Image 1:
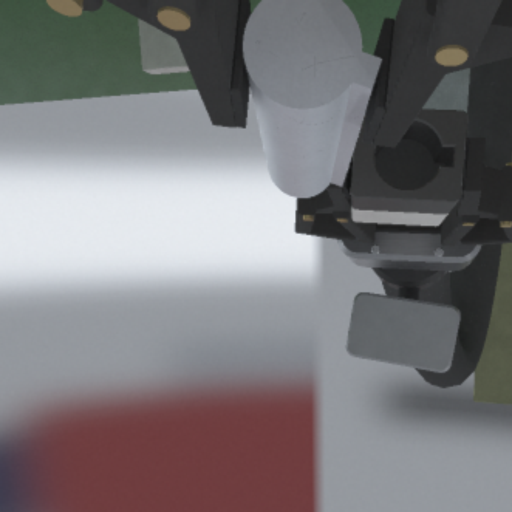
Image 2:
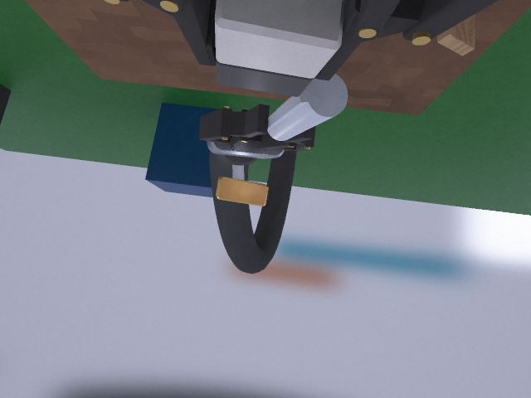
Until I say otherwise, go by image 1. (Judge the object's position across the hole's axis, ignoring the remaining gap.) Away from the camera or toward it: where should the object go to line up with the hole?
Away from it
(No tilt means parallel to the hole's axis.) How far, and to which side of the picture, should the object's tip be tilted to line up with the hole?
6° to the right
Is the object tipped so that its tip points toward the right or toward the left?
Its tip points toward the left.
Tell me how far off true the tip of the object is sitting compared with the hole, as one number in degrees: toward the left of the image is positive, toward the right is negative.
6°
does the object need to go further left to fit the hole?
no
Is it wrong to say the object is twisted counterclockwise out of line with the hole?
Yes
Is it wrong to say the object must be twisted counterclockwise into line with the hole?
No
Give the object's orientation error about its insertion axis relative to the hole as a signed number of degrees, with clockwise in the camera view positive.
15°
